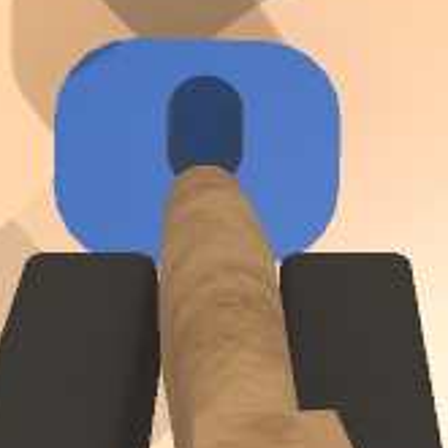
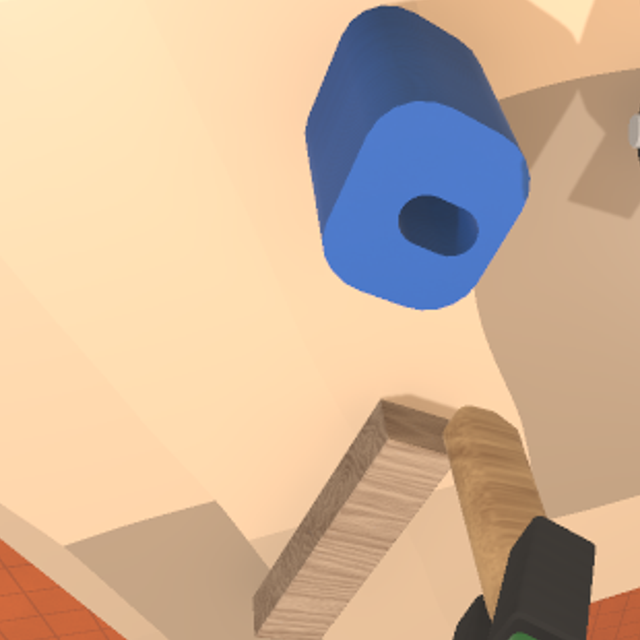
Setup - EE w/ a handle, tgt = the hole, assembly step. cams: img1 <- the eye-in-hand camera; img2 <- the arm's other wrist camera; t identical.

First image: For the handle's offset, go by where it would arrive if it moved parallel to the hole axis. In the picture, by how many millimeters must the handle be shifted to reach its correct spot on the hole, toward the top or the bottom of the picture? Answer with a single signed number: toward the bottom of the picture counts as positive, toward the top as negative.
-4.7 mm
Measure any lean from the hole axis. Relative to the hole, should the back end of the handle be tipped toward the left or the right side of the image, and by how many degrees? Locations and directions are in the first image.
Toward the left side, 2 degrees
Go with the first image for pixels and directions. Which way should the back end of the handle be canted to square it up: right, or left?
It should be canted left.
